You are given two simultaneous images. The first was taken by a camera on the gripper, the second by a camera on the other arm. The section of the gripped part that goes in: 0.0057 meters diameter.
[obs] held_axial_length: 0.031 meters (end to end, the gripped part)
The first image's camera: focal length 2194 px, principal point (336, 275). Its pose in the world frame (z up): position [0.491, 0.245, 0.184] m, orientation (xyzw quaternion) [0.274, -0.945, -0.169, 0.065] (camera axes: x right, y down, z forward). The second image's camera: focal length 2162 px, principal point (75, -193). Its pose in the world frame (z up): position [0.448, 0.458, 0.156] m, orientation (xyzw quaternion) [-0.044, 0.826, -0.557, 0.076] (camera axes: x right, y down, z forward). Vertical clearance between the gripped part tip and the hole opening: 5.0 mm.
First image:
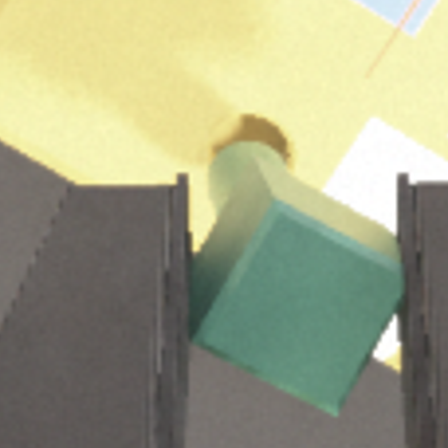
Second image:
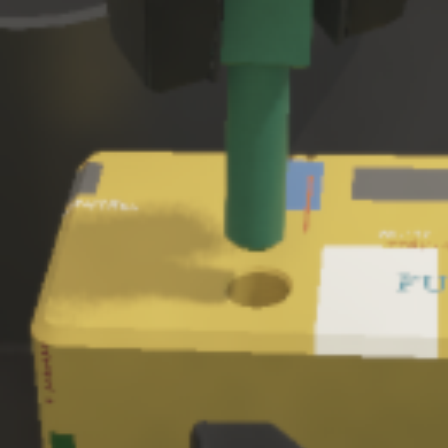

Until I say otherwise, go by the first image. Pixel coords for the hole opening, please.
(247, 156)
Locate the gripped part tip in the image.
(245, 179)
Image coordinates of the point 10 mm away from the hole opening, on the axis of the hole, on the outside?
(246, 202)
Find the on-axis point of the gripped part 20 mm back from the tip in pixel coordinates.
(282, 258)
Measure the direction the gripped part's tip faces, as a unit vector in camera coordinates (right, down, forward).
[-0.15, -0.28, 0.95]
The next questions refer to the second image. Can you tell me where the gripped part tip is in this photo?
(254, 241)
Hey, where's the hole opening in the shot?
(257, 286)
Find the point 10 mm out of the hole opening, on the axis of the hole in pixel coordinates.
(252, 195)
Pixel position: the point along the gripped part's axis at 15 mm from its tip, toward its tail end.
(258, 92)
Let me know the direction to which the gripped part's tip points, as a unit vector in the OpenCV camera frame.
[0.00, 0.97, 0.26]
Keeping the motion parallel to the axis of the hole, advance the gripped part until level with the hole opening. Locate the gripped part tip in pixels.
(256, 286)
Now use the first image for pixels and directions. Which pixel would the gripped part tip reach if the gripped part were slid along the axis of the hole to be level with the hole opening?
(246, 156)
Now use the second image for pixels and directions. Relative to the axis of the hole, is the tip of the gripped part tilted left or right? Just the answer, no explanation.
Left
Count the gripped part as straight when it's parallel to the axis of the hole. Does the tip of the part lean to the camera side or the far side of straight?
It leans to the camera side, by 7°.
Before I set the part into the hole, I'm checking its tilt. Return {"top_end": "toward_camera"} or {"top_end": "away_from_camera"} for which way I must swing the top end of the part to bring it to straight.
{"top_end": "toward_camera"}
